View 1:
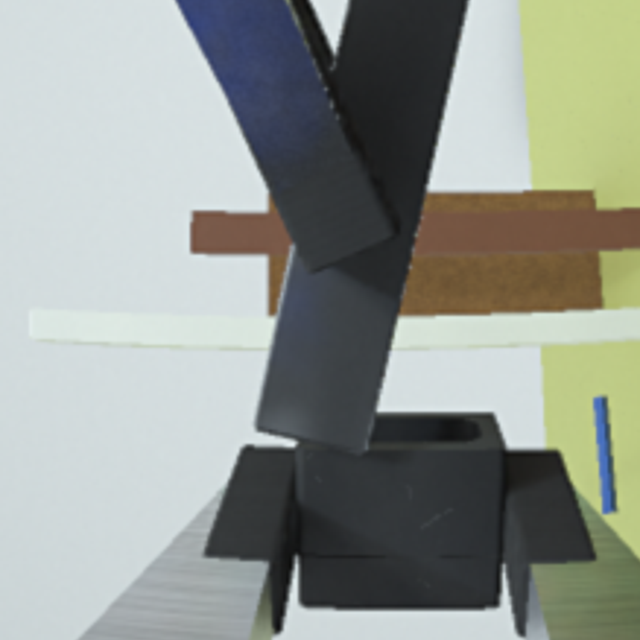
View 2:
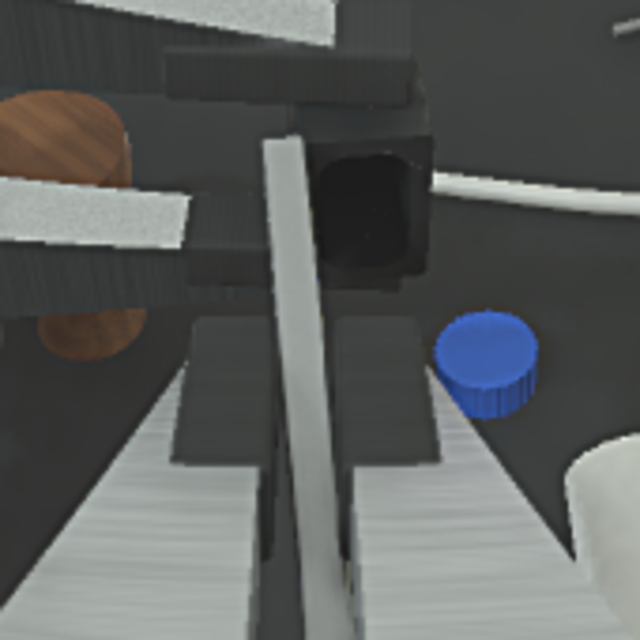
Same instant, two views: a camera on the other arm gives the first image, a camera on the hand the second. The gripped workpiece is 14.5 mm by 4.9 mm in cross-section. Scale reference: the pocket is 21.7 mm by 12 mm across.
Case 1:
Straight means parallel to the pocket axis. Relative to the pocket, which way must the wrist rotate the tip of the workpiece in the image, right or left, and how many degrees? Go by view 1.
Right, 12.1 degrees

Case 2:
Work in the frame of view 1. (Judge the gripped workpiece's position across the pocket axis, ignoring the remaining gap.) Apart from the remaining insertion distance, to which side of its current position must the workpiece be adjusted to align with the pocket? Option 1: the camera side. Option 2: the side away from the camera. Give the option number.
2

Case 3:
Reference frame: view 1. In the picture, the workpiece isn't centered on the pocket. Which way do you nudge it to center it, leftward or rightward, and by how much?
Rightward, 11.9 mm

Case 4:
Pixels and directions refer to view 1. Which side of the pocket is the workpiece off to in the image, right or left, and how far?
Left, 11.9 mm
